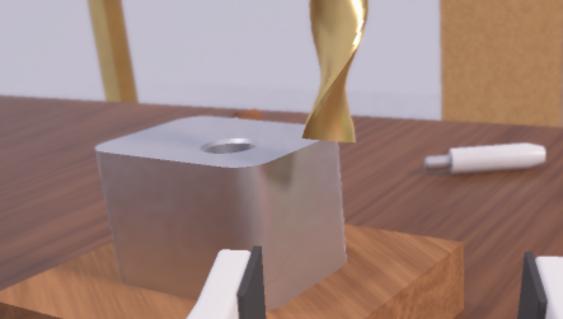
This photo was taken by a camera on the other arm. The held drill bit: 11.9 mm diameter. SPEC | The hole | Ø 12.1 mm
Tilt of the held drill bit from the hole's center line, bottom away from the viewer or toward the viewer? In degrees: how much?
10 degrees toward
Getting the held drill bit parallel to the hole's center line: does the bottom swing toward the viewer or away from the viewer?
away
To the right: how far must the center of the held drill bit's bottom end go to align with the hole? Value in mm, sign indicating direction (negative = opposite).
-22
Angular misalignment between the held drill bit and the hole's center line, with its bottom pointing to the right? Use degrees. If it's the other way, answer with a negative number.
-9
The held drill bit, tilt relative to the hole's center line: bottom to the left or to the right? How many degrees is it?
9 degrees left
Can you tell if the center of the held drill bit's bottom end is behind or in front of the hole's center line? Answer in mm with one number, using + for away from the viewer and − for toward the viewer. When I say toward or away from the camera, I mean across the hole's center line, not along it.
-24
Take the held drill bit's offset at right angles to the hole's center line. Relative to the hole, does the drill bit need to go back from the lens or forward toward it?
Back from the lens, 24 mm.
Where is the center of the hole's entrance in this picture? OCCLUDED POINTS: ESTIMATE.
(229, 145)
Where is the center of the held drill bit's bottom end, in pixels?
(329, 140)
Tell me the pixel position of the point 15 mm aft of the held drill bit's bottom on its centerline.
(334, 64)
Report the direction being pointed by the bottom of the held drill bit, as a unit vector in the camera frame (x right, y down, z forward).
[-0.09, 0.97, 0.24]
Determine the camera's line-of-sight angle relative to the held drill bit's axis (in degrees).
87
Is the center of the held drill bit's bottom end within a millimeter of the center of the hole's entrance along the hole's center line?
no
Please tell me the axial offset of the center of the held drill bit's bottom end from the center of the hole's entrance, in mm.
5
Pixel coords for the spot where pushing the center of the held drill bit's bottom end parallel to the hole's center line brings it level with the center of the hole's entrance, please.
(330, 165)
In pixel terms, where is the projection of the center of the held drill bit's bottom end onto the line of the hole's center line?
(226, 123)
